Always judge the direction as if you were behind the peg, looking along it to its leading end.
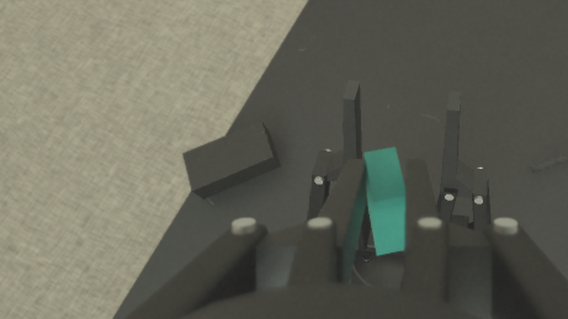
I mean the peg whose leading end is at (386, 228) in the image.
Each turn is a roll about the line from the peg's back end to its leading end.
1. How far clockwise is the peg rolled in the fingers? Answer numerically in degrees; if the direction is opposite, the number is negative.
-12
